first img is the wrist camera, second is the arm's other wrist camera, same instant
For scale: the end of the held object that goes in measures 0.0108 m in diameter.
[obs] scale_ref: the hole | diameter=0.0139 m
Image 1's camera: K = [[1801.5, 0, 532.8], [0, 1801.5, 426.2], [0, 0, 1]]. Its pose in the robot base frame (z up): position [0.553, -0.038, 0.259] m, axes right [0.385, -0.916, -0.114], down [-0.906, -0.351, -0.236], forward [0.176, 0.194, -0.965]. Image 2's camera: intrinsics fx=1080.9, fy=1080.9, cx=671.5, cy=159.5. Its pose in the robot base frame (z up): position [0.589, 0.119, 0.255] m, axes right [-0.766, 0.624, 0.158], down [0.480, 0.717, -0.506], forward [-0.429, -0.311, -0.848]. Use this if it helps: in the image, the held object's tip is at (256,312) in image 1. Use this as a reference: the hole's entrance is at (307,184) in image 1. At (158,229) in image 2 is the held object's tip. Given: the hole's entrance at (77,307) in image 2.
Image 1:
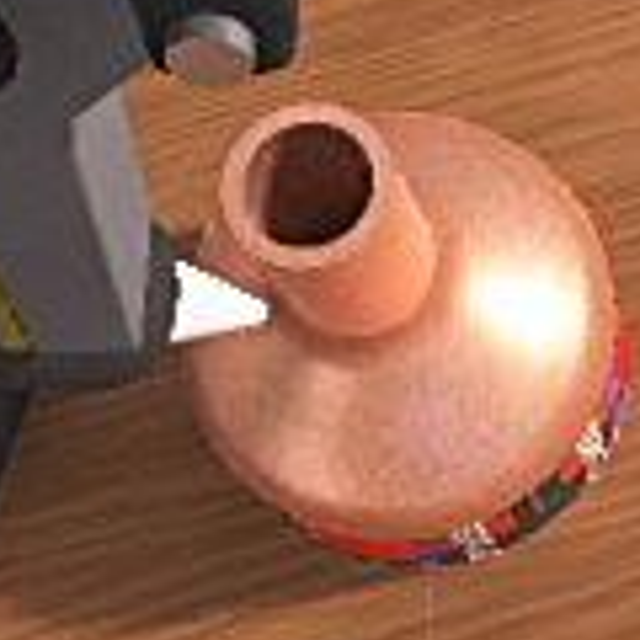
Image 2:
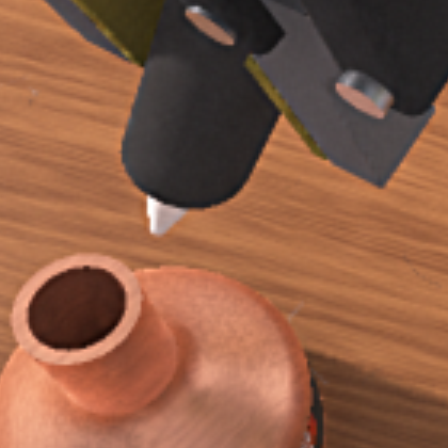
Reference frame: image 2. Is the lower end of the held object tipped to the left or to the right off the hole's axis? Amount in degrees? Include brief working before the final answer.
Lower end at (158,229)
50 mm back along its center line: (228,55)
If it were straight, that would be at (52,34)
The difference has a component of 165.2 px to the right
At about 8.9 px/mm, that's 165.2 / 8.9 = 18.6 mm
Its rear end leans asin(18.6 / 50) = 22° that way, so its lower end points to the left
Final answer: left, 22 deg

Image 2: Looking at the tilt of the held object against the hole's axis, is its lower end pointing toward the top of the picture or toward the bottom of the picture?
down

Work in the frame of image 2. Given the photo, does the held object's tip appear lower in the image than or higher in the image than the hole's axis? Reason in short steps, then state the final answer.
Lower end at (158,229), hole at (77,307)
Gap along the axis ≈ 5.0 mm
Pushed straight in, it lands at (166,243)
Its miss has a component of 71.7 px toward the top of the picture
Scale that way ≈ 6.1 px/mm
Offset = 71.7 / 6.1 = 11.8 mm
Final answer: higher
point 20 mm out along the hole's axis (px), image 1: (256,105)
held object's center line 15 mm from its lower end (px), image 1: (164,301)
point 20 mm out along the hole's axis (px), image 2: (32,250)
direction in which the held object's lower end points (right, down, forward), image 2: [-0.51, 0.47, 0.72]
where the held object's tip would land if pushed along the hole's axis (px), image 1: (269,327)
